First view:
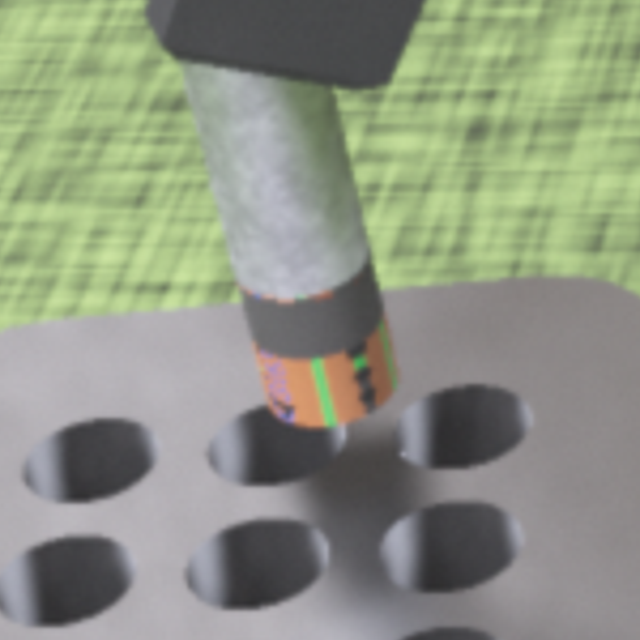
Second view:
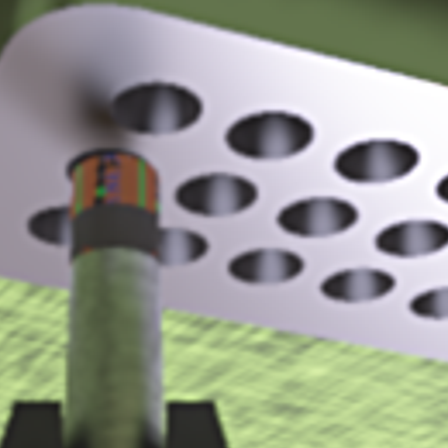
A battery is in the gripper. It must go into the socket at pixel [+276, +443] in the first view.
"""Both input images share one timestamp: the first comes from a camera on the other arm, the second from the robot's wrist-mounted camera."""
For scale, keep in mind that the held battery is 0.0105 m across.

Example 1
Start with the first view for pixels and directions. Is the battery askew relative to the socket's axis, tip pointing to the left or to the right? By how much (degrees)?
0°

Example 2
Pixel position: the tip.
x=334, y=389

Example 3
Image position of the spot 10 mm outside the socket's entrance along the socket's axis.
x=249, y=341

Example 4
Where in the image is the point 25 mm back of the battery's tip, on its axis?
x=267, y=117

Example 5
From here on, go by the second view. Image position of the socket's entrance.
x=109, y=171

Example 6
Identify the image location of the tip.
x=115, y=175

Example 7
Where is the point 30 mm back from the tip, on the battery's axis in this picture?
x=114, y=422

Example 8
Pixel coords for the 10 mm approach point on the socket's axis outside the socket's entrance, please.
x=108, y=243

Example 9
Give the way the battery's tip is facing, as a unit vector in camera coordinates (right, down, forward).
[0.00, -0.77, 0.64]

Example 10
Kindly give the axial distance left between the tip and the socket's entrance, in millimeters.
4 mm

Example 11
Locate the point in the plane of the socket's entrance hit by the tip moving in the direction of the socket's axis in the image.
x=116, y=148

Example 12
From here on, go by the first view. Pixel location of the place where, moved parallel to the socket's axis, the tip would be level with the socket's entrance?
x=343, y=428

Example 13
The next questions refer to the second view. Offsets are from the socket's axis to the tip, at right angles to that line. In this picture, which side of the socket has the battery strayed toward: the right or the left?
It has strayed toward the right.

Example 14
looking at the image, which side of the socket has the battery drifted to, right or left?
right

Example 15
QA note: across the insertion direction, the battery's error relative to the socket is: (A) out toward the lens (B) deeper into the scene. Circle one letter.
A

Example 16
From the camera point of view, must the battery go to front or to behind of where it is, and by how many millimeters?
To behind, 5 mm
